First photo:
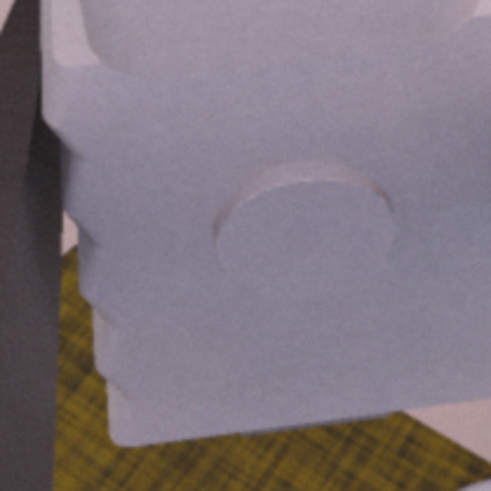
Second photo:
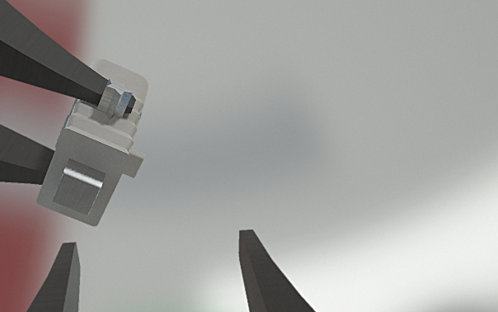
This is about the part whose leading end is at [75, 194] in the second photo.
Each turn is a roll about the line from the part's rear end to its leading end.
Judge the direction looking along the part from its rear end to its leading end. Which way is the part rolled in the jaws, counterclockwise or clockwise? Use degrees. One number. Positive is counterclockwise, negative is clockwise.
4
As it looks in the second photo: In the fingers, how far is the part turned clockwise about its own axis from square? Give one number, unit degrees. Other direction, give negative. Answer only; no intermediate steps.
4
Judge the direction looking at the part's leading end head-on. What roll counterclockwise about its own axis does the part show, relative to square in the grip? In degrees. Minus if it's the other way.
-4
